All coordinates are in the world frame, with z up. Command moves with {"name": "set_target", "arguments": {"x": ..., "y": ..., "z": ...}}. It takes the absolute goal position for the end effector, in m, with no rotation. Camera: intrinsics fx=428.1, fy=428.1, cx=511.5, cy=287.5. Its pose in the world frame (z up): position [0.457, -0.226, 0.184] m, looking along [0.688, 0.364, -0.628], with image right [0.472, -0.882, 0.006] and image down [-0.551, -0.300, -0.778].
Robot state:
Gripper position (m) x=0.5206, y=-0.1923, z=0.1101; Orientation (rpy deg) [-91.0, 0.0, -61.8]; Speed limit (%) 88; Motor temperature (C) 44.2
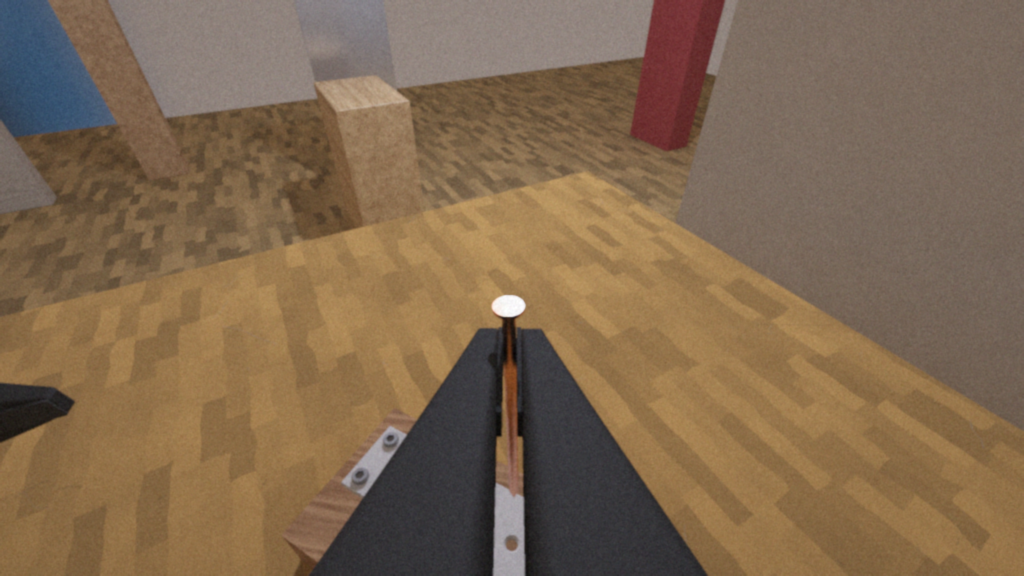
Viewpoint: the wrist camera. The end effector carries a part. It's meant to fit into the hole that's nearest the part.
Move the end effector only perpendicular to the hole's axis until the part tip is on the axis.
{"name": "set_target", "arguments": {"x": 0.5171, "y": -0.1935, "z": 0.1101}}
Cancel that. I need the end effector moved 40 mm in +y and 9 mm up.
{"name": "set_target", "arguments": {"x": 0.5206, "y": -0.1523, "z": 0.1191}}
